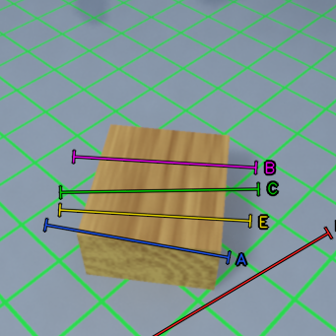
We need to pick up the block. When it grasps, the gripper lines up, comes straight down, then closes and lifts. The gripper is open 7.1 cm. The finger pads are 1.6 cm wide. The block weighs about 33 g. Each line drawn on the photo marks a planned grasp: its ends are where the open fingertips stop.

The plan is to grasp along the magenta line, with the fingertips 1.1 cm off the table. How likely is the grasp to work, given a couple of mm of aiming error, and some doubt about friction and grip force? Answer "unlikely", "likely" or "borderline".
likely
